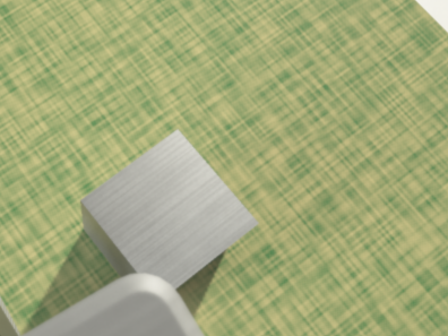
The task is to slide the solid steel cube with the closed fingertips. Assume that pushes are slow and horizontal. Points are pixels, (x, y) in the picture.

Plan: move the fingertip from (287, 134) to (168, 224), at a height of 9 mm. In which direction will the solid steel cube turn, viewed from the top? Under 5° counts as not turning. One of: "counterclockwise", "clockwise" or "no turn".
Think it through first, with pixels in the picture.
In the picture, it goes mostly left.
The center of mass is at (161, 226). Projected to the push's height, it's at (158, 232).
The push's line passes through the center of mass.
Pushing left, through the center of mass, slides it with almost no turn.
Answer: no turn
